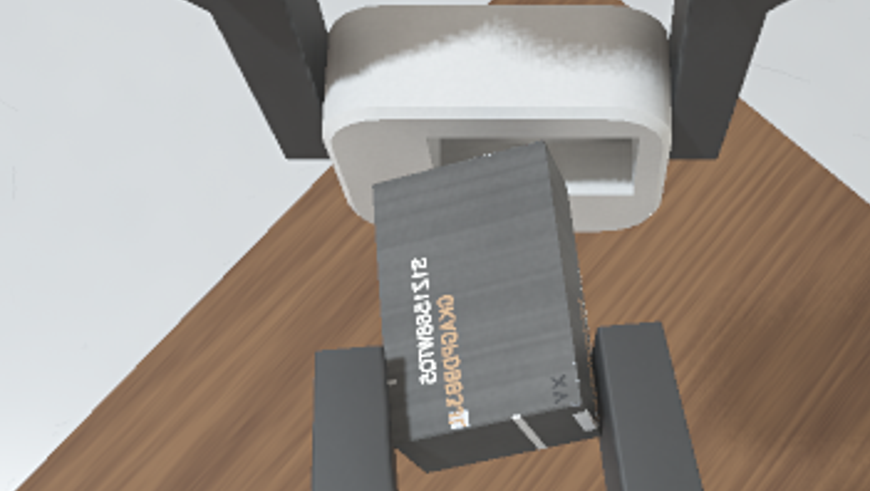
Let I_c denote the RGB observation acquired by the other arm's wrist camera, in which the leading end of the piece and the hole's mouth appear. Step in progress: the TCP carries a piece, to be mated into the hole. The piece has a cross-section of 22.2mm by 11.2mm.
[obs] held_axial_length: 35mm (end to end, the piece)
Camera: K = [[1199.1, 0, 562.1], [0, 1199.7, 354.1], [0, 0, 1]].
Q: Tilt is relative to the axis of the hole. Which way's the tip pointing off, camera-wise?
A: Away from the camera.
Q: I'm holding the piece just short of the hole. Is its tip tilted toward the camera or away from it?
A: Away from the camera.
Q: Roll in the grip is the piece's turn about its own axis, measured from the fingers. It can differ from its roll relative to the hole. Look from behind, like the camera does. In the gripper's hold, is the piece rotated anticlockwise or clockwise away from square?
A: It's rotated anticlockwise by 18 degrees.
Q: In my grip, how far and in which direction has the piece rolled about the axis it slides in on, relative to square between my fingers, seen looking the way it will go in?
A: 18° counterclockwise
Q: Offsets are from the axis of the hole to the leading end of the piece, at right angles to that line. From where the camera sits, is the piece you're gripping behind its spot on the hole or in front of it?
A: In front
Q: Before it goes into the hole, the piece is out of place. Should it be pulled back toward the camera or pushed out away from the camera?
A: Pushed out
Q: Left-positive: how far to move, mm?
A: -8.2 mm
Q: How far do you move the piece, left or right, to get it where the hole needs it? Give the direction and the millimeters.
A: 8.2 mm right
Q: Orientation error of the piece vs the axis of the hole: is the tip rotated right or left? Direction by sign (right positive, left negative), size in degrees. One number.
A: -7
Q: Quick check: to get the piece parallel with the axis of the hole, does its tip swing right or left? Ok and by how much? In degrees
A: 7 degrees right
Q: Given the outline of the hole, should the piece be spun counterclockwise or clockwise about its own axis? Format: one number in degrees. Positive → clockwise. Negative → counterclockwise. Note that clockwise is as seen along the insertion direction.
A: +14
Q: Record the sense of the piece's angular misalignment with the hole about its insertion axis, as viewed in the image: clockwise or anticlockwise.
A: anticlockwise
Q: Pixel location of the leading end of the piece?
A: x=471, y=184
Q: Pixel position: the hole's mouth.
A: x=534, y=167
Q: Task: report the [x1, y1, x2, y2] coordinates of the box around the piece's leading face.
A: [372, 138, 567, 226]
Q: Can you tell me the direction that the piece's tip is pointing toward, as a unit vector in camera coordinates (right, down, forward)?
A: [-0.12, -0.90, 0.42]
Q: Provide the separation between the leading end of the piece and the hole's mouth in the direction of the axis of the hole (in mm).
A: 8.2
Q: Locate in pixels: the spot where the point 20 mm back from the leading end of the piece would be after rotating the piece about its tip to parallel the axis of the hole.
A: x=467, y=334
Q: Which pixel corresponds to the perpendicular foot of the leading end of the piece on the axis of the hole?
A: x=533, y=222
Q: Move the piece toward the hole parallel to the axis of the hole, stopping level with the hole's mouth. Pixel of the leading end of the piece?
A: x=473, y=126
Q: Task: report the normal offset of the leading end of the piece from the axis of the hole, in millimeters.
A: 13.7
